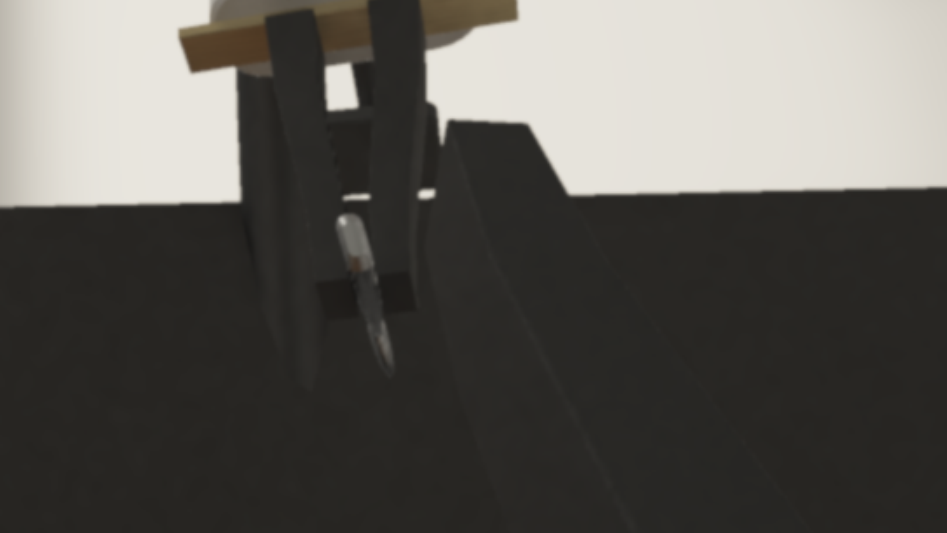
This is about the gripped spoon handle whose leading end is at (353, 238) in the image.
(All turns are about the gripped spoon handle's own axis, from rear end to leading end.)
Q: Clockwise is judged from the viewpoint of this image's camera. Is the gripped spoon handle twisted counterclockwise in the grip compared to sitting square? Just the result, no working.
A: yes
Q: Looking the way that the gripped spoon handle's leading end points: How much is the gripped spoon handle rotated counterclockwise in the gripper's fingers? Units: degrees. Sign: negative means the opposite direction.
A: -9
